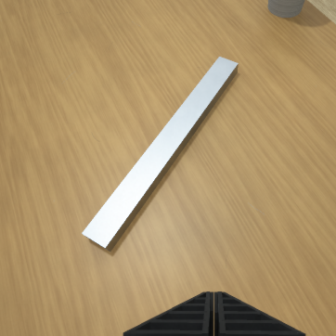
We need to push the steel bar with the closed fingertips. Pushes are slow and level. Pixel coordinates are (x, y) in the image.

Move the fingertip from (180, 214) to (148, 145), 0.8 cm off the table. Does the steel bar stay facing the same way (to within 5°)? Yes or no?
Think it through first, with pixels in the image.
In the image, it goes mostly up.
The center of mass is at (173, 138).
The push's line passes left of the center of mass.
Pushing up, left of the center of mass, turns it clockwise.
Answer: No
